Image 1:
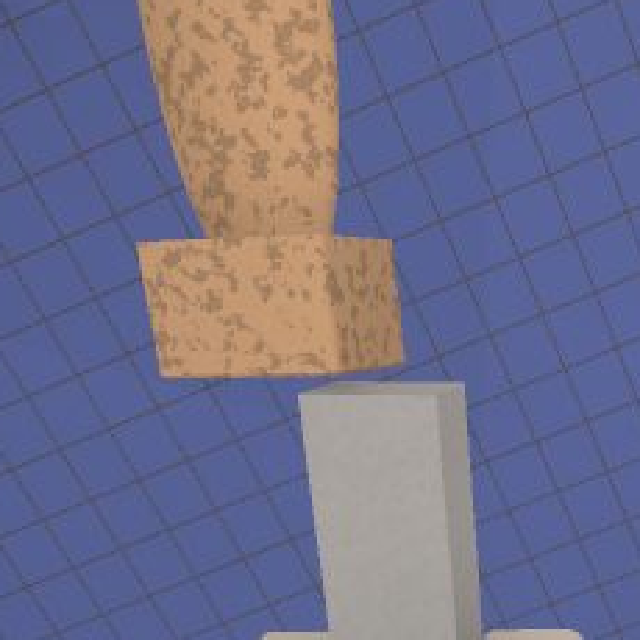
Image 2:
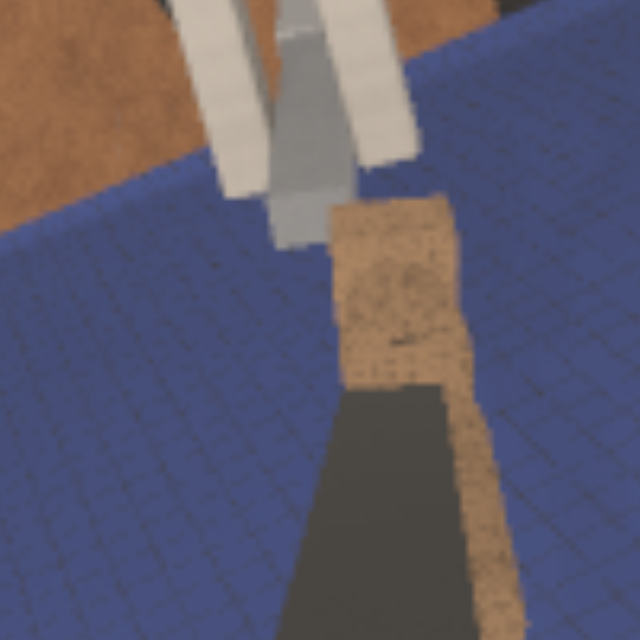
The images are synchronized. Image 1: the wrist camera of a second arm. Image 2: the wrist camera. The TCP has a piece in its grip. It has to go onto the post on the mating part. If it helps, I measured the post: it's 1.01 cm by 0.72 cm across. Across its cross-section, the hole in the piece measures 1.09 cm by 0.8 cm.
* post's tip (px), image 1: (384, 388)
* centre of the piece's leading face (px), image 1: (289, 371)
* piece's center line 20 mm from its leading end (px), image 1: (246, 86)
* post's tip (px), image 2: (310, 218)
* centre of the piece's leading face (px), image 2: (390, 241)
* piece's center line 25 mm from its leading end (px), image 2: (405, 349)
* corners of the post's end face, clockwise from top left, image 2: (265, 198), (346, 185), (356, 237), (275, 249)
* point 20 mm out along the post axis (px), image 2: (307, 294)
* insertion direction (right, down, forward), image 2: [0.02, -0.30, 0.95]
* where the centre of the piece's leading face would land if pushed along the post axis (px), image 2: (390, 239)
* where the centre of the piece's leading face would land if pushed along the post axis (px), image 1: (290, 379)

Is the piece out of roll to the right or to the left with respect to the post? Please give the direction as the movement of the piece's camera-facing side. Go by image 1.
left

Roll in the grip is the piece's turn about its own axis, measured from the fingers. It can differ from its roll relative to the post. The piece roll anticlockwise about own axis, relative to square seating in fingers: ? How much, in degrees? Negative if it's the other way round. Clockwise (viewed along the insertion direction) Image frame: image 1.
-1.4

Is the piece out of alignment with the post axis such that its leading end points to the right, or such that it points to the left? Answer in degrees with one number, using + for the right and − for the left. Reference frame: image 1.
0.9

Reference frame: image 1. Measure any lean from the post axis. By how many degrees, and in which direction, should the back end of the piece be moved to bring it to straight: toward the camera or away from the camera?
2.9°, toward the camera

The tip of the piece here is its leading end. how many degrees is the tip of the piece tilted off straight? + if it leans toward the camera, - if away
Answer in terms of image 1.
+2.9°

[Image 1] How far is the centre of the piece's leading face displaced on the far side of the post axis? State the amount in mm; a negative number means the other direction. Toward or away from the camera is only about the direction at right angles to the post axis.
7.7

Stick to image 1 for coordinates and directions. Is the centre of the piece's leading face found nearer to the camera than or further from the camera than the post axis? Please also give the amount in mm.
further, 7.7 mm
